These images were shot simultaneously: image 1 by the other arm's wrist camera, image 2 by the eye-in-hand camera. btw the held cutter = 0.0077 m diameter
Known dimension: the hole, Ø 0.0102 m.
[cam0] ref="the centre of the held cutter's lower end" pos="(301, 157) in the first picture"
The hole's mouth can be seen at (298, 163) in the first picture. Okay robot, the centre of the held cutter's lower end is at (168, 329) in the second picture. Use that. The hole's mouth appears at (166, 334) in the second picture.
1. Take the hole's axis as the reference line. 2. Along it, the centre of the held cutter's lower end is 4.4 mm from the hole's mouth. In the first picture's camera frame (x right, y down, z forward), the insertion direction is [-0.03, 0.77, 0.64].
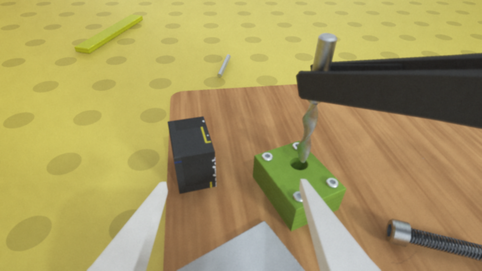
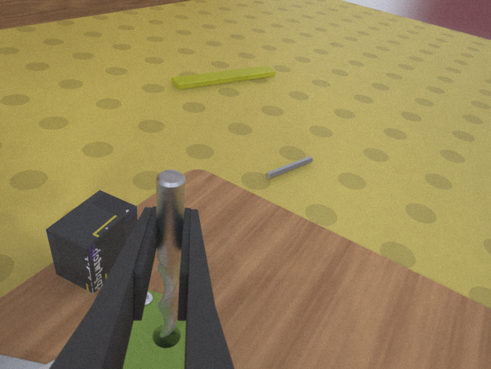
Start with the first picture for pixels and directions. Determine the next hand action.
It's lined up and straight, so slide it straight in.
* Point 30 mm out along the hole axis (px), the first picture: (308, 121)
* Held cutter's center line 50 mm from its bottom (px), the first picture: (318, 78)
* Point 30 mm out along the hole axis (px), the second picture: (167, 283)
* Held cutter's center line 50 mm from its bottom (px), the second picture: (169, 230)
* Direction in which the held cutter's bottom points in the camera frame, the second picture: [-0.13, 0.80, 0.59]
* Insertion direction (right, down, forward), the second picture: [-0.13, 0.80, 0.59]
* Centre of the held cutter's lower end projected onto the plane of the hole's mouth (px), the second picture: (168, 336)
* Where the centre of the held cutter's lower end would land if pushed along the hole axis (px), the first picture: (300, 163)
